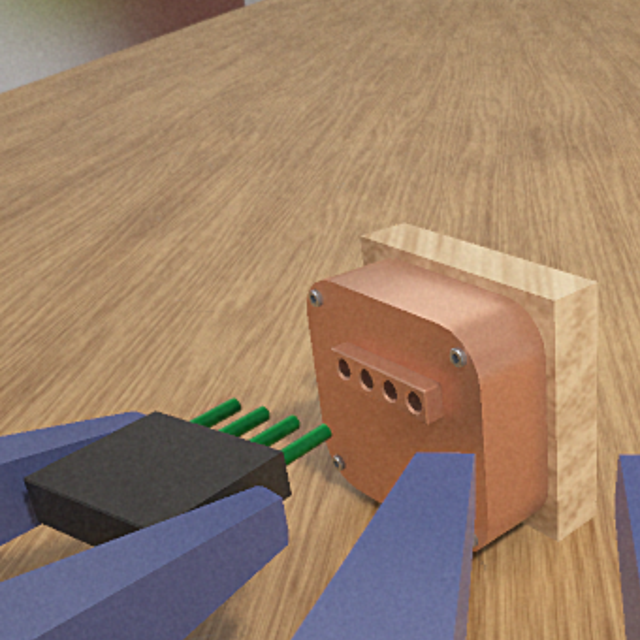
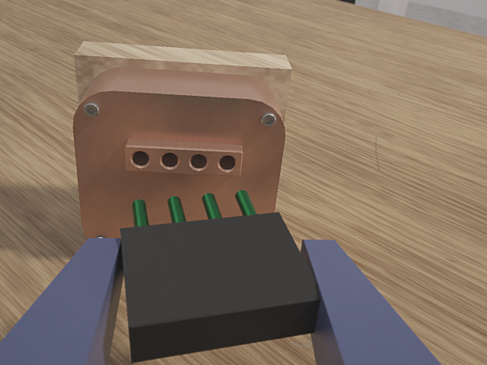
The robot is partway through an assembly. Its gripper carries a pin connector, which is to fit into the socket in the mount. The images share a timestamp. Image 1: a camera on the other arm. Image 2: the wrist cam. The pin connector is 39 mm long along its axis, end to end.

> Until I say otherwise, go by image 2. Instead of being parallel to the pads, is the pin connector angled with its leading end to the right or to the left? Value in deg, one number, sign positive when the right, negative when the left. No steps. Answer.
-11
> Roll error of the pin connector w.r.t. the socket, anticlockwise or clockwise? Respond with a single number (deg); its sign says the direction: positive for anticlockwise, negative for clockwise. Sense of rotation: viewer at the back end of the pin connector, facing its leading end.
2
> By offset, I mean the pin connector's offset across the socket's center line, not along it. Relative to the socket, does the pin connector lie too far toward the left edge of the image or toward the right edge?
It lies too far toward the right edge.
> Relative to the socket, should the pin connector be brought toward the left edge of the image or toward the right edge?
It should be brought toward the left edge.
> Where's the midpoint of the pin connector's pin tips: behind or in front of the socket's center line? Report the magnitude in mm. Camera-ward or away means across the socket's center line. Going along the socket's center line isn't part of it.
In front, 3.8 mm
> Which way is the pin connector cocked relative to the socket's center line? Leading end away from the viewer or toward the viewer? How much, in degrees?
0°
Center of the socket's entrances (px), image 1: (376, 385)
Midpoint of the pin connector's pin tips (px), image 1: (279, 417)
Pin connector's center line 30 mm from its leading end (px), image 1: (143, 497)
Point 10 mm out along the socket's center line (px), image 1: (338, 402)
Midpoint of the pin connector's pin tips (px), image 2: (191, 200)
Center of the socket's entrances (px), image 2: (184, 161)
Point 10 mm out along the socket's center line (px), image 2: (182, 180)
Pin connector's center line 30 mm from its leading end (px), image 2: (218, 291)
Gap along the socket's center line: 24.8 mm
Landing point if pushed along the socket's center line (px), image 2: (193, 150)
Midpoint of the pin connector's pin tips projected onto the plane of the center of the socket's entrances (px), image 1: (382, 373)
